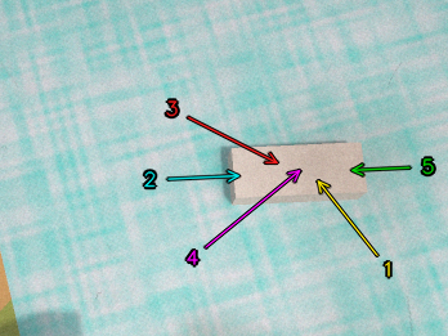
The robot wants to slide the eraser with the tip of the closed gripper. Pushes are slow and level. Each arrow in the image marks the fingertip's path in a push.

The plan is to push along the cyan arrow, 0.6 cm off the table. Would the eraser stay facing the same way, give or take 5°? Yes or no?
Yes
